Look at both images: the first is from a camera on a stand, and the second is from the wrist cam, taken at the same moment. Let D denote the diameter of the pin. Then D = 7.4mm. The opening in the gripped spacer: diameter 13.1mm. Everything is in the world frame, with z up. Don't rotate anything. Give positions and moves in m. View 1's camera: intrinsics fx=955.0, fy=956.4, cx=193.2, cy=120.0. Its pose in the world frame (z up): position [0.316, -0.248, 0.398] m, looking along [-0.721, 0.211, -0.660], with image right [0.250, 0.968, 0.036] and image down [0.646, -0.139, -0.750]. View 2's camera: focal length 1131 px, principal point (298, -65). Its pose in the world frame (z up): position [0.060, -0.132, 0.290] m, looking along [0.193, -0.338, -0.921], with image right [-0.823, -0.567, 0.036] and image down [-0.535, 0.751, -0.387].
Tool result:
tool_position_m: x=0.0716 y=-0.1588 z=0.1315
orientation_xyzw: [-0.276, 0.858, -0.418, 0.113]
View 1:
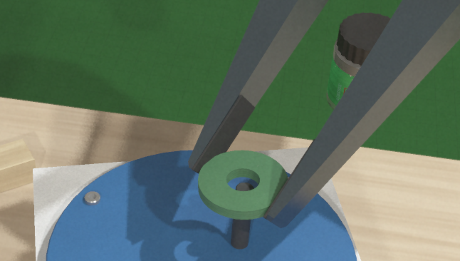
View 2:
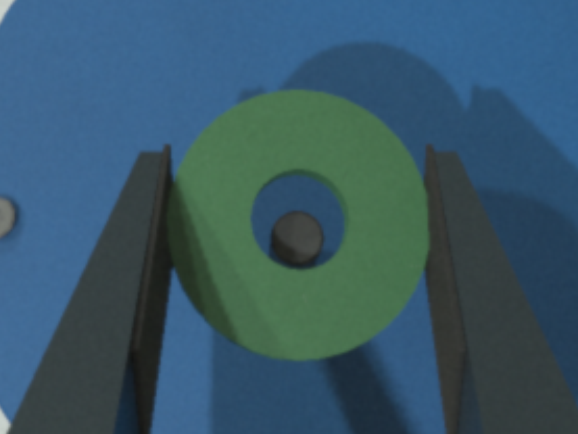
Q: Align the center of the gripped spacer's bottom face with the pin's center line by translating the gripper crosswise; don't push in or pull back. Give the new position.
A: x=0.0706 y=-0.1575 z=0.1315
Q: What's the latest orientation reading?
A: [-0.276, 0.858, -0.418, 0.113]
